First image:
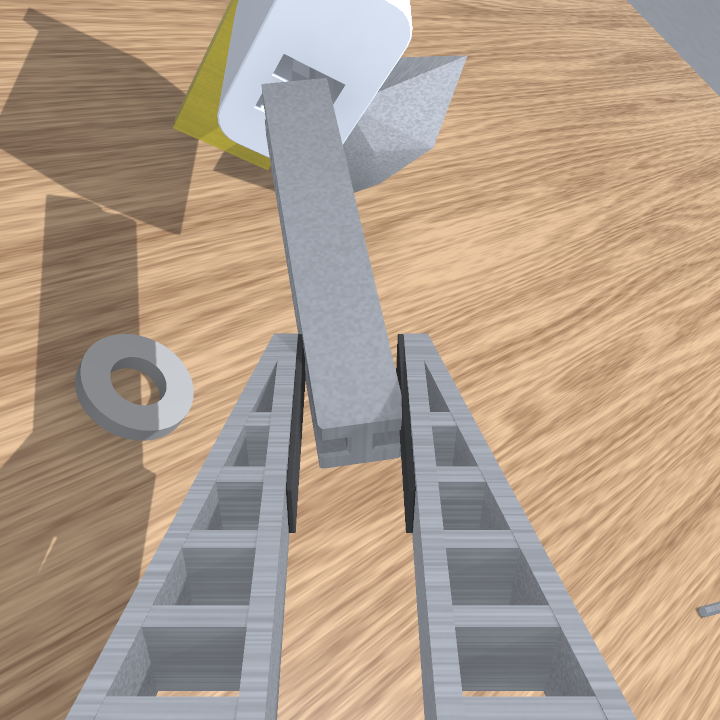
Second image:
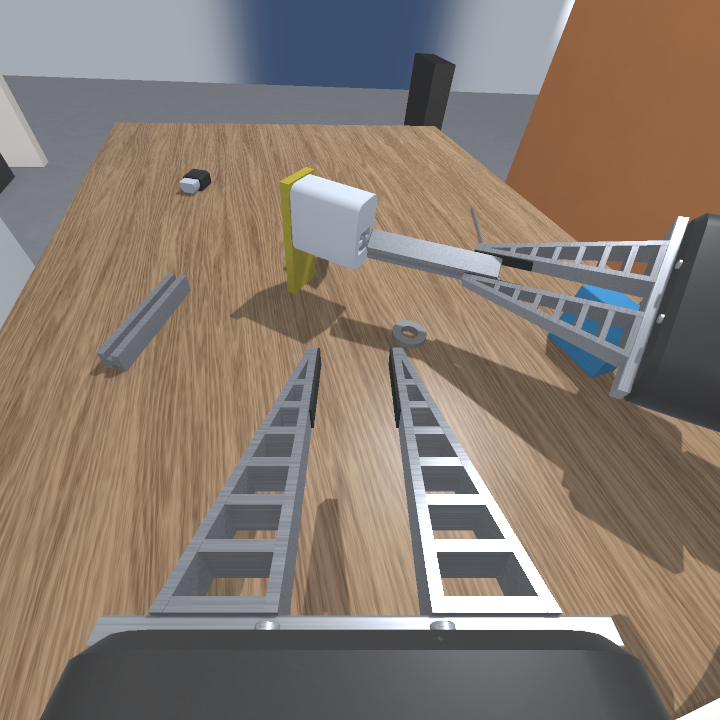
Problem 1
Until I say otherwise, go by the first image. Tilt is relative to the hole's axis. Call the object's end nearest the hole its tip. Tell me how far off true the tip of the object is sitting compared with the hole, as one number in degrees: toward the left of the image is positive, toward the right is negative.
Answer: 9.8°
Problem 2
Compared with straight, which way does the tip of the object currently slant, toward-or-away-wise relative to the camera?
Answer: Toward the camera
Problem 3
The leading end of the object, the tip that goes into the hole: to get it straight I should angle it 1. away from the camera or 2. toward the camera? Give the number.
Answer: 1
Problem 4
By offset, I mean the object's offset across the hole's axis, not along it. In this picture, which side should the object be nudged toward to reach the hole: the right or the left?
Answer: It should be nudged toward the right.
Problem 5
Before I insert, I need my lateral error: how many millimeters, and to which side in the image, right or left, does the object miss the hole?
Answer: 0.8 mm, left
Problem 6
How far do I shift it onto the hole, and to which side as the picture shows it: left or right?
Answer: 0.8 mm to the right
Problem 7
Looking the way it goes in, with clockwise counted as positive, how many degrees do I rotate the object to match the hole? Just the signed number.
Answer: +29.5
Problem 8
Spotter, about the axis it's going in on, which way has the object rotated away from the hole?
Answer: Counterclockwise
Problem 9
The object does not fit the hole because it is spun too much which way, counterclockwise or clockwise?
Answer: counterclockwise
